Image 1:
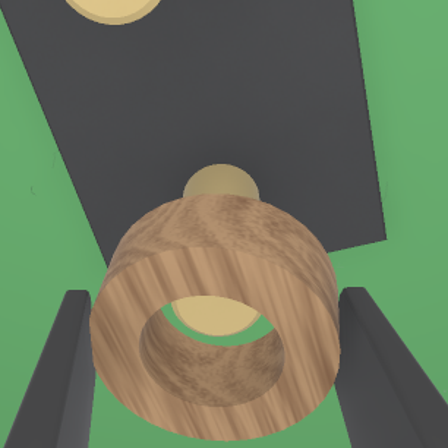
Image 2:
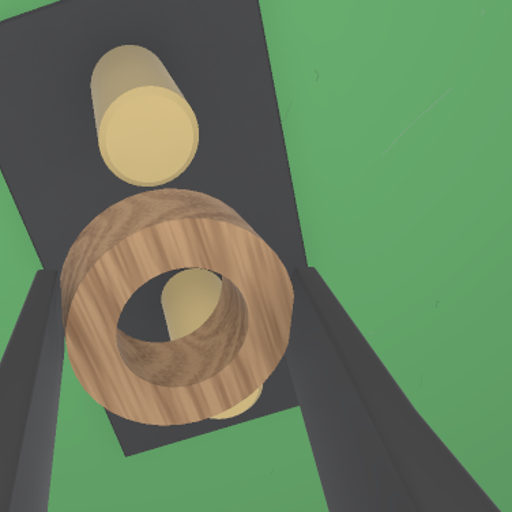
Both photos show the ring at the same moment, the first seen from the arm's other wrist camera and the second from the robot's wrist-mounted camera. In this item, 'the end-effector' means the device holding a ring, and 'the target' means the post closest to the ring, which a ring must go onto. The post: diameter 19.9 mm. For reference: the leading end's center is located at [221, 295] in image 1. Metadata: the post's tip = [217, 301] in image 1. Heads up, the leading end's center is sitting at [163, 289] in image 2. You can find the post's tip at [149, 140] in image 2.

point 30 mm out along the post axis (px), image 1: [215, 398]
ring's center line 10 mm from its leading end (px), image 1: [214, 334]
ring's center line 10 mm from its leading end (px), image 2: [176, 316]
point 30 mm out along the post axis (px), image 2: [170, 196]
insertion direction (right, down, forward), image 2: [-0.10, -0.52, 0.85]
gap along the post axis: 26 mm
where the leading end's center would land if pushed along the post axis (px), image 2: [147, 229]
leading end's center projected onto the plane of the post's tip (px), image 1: [222, 219]
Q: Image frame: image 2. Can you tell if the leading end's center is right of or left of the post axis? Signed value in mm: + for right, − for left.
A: -6
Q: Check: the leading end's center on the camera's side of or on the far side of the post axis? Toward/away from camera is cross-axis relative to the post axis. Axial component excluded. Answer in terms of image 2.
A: far side
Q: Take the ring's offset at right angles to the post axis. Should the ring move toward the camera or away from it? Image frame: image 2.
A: toward
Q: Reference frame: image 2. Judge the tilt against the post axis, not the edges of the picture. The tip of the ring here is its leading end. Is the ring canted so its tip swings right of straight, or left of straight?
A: Left
